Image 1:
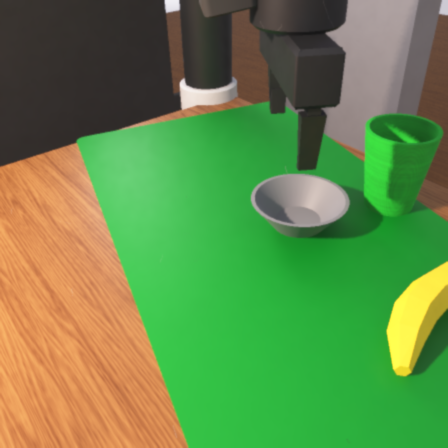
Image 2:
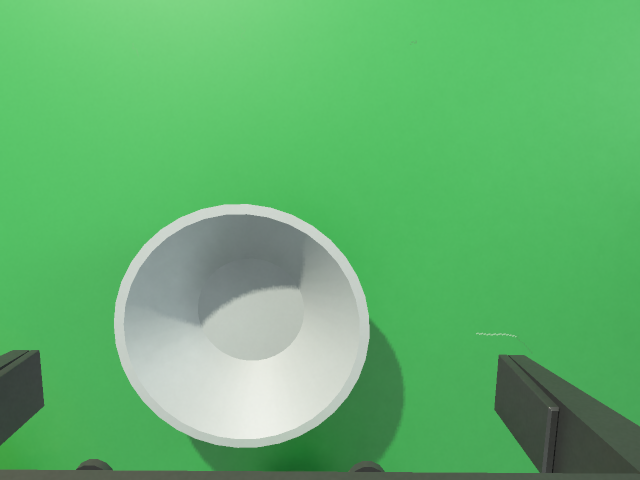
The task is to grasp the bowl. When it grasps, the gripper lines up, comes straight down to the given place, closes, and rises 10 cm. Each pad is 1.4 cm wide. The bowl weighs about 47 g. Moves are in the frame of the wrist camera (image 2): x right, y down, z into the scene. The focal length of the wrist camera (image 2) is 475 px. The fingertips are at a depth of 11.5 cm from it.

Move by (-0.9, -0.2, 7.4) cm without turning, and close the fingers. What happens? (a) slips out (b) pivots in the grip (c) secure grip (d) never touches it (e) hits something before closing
c
